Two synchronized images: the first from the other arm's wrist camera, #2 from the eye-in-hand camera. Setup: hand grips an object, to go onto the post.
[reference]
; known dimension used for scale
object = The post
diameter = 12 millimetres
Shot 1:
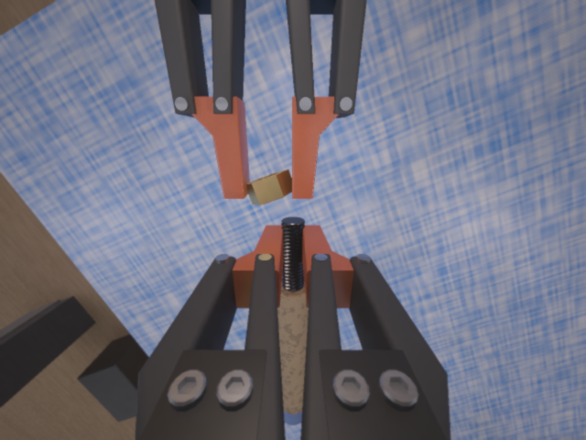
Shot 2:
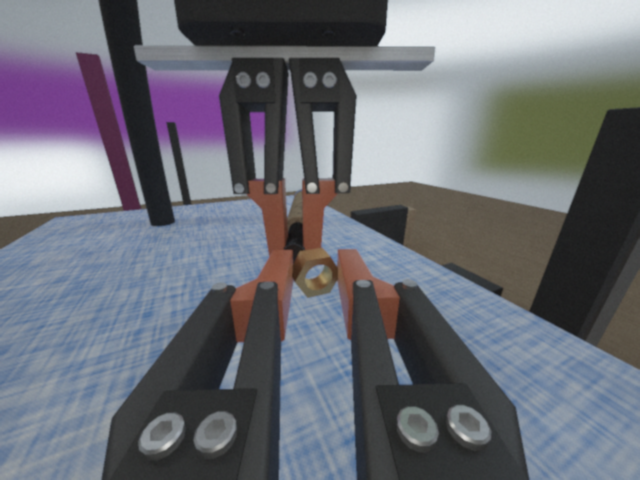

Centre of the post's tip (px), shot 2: (293, 254)
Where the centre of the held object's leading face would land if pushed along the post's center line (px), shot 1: (274, 218)
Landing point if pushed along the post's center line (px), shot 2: (311, 257)
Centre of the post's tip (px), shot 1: (293, 220)
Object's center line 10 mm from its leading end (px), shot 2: (318, 277)
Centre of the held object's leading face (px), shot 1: (273, 197)
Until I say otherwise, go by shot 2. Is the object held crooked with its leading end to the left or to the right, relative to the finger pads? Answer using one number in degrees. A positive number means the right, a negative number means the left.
-19
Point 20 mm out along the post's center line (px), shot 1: (293, 178)
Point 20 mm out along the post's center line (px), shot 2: (290, 273)
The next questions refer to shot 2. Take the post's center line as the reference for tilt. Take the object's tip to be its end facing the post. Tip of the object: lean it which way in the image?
Right
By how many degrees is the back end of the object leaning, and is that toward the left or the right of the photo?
19°, toward the right.
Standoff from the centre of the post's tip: 10.8 mm
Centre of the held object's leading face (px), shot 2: (311, 267)
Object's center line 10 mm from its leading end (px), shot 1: (266, 177)
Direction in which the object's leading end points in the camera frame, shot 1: [0.33, 0.91, 0.27]
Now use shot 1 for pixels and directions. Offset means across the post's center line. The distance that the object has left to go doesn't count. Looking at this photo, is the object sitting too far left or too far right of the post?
It's sitting too far left.
